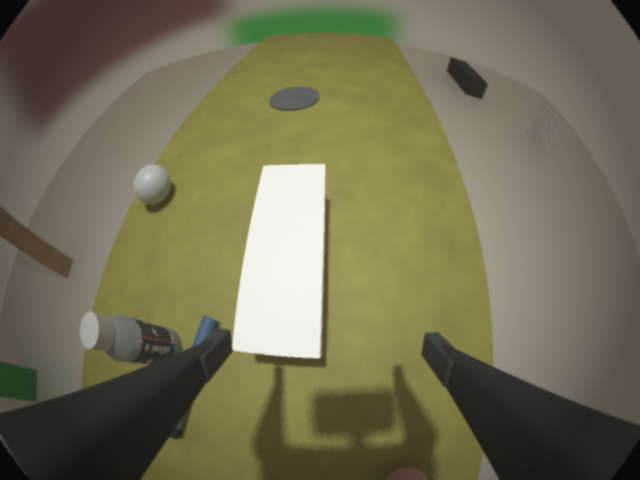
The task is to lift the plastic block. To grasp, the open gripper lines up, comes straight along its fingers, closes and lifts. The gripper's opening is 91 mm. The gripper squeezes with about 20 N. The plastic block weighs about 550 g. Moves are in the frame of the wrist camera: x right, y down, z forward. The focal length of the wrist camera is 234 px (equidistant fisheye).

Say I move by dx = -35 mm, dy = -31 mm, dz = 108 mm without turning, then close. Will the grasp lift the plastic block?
Yes
